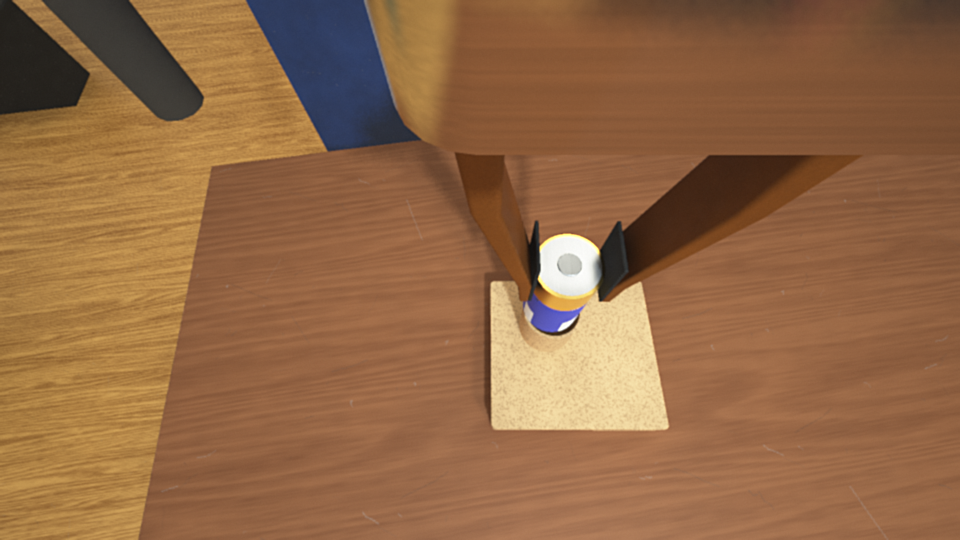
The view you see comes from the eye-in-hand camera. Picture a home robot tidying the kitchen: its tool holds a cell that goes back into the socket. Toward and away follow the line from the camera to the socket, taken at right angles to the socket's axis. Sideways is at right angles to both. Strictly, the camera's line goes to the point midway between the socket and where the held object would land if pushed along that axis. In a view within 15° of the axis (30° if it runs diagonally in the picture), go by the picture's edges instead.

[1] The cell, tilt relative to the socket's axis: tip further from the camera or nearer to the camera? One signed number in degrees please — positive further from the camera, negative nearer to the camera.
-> 2

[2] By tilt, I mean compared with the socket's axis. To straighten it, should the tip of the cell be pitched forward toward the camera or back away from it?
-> The tip should be pitched forward toward the camera.
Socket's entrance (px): (553, 309)
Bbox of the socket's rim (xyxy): [526, 285, 579, 335]
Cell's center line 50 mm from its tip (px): (565, 274)
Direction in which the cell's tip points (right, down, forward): [0.02, 0.39, 0.92]
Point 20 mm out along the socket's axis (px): (558, 298)
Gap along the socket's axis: 7.9 mm
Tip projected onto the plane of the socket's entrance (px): (548, 309)
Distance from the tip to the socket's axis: 3.1 mm
